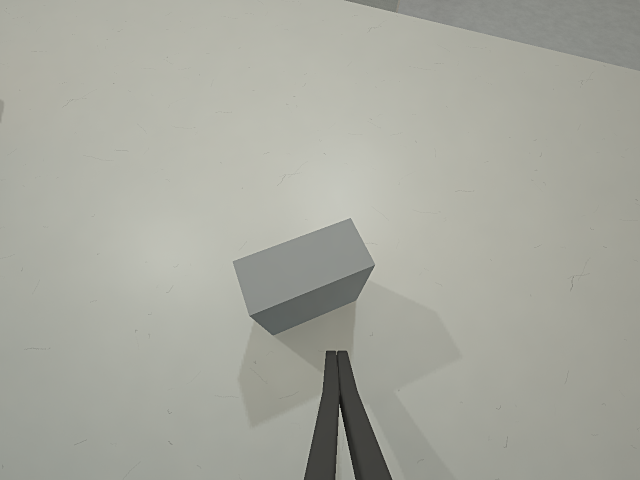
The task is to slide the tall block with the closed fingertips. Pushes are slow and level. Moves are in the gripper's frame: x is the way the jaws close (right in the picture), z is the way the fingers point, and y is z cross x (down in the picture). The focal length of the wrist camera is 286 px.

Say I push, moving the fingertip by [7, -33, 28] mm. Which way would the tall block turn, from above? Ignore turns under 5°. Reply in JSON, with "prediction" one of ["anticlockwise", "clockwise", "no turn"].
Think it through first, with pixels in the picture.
The push goes from [336, 358] to [346, 280].
In the picture, it goes mostly up.
The center of mass is at [306, 284].
The push's line passes right of the center of mass.
Pushing up, right of the center of mass, turns it counterclockwise.
Answer: {"prediction": "anticlockwise"}

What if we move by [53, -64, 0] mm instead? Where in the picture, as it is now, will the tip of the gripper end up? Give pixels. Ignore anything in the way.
[452, 243]

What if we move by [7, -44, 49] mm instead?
[345, 251]

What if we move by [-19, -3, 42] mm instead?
[305, 313]

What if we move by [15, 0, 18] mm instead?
[359, 339]

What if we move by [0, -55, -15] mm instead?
[342, 273]
